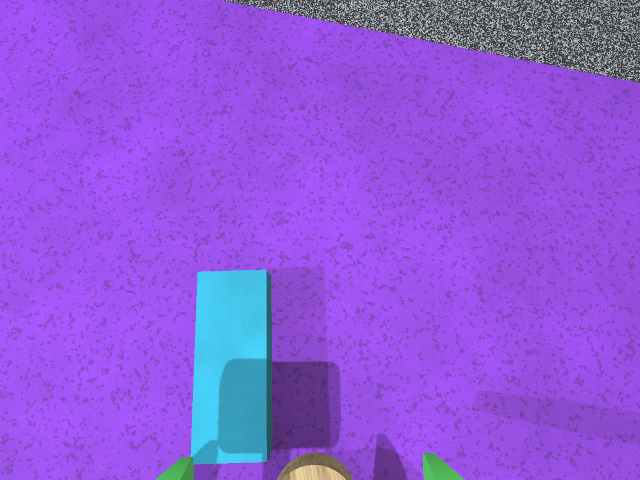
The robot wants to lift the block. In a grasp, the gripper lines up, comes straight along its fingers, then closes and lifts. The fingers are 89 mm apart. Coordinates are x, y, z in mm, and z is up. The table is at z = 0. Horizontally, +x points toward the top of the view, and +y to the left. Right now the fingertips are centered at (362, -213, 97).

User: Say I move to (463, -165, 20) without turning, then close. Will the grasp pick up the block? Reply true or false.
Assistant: false

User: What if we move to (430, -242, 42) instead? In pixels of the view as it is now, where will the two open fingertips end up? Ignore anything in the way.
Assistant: (284, 302) and (446, 299)

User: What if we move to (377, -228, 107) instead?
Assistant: (227, 428) and (466, 423)
